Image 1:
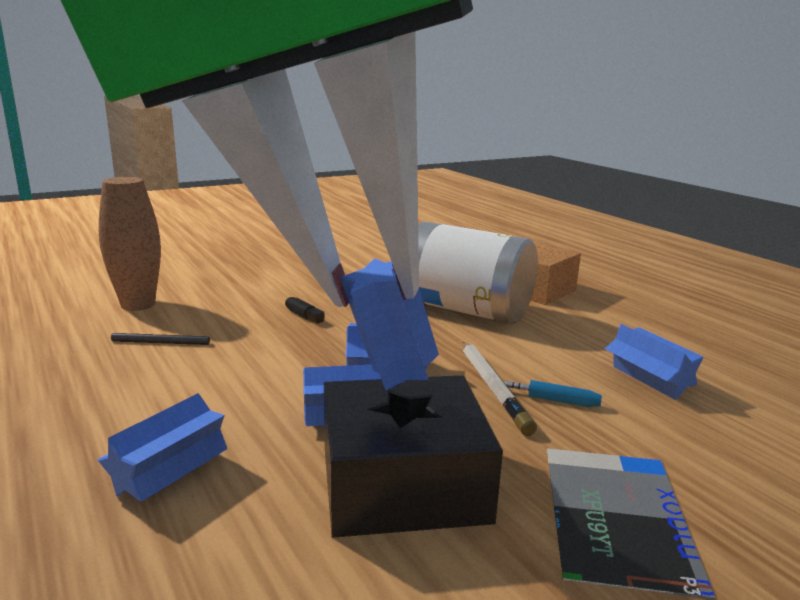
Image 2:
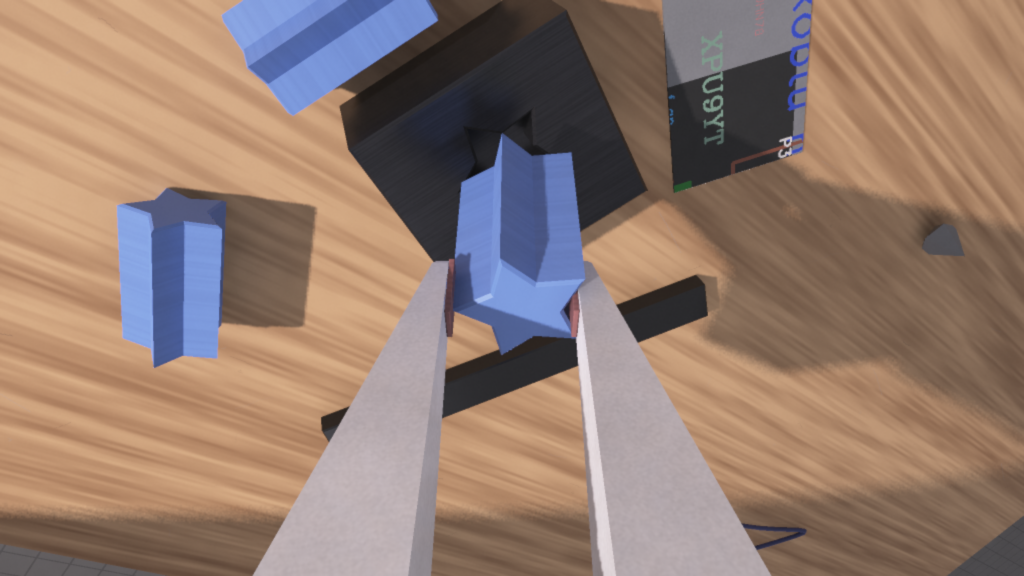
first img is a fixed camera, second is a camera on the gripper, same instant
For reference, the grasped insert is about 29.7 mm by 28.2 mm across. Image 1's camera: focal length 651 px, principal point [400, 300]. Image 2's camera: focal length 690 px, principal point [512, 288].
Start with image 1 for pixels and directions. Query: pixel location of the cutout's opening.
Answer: [406, 407]
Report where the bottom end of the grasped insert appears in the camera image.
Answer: [406, 370]
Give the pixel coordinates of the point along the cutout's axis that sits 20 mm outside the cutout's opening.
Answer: [407, 366]
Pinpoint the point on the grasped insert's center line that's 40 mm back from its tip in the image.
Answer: [379, 289]
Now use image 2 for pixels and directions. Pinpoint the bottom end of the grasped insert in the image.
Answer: [521, 180]
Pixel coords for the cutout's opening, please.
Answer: [508, 162]
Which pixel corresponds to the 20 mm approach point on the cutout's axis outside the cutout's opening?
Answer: [528, 192]
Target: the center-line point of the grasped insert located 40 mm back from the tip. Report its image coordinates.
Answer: [522, 286]
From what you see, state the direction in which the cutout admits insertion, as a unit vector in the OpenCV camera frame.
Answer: [-0.27, -0.53, 0.80]
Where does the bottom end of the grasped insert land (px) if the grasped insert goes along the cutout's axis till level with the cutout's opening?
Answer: [504, 156]
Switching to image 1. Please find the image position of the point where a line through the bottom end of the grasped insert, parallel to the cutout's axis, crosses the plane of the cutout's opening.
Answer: [405, 404]
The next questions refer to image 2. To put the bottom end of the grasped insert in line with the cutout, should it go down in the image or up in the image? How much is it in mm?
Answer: Down, 2.1 mm
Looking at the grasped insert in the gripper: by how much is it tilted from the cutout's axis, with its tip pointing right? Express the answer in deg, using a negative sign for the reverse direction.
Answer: +15
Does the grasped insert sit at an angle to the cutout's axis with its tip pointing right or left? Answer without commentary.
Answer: Right
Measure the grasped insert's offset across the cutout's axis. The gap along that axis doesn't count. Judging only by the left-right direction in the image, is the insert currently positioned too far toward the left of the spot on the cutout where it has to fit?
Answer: Yes
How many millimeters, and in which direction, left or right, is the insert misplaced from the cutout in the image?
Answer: 1.0 mm, left
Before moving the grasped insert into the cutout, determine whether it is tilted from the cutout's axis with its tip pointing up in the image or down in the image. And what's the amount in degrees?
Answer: Up, 10°
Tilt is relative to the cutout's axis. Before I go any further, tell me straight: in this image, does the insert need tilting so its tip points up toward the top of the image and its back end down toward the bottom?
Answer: No
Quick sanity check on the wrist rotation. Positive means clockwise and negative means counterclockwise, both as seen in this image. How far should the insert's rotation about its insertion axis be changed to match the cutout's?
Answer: -27°
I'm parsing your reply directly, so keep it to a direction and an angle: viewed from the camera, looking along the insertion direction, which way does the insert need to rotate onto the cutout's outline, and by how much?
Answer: counterclockwise 27°
